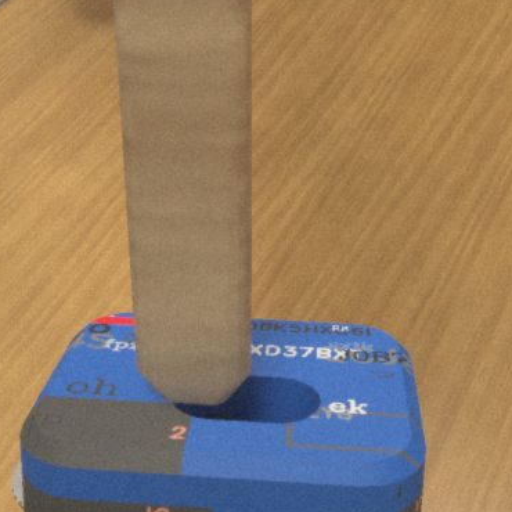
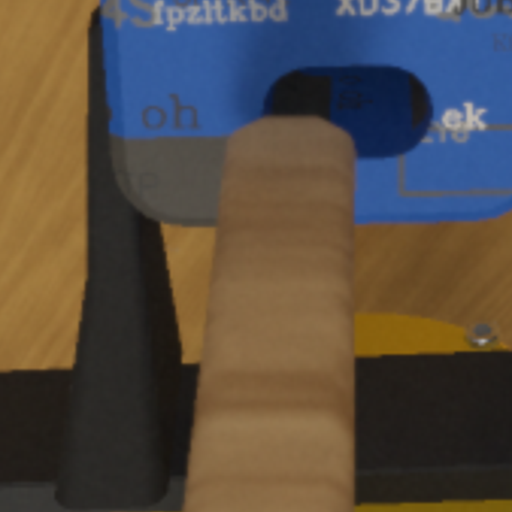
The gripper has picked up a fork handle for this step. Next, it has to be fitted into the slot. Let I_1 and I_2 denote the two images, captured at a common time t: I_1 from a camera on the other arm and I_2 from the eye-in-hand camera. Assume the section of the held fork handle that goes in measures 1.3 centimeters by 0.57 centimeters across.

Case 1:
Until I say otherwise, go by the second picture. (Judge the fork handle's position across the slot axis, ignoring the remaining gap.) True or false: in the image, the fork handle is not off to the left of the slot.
False
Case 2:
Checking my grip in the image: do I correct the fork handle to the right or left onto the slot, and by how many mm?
Right, 5.6 mm
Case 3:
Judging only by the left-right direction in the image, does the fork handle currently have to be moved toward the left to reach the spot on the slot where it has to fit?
No
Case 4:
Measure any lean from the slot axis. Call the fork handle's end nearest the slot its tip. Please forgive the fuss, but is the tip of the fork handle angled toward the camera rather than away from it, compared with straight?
Yes
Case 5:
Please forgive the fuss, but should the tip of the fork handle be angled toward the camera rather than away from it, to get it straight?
No
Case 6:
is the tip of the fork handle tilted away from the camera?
no
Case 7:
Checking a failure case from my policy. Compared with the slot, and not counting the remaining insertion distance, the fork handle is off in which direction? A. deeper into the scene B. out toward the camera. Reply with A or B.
A
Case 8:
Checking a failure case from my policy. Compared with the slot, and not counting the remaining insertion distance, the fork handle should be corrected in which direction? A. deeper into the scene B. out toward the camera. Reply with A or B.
B
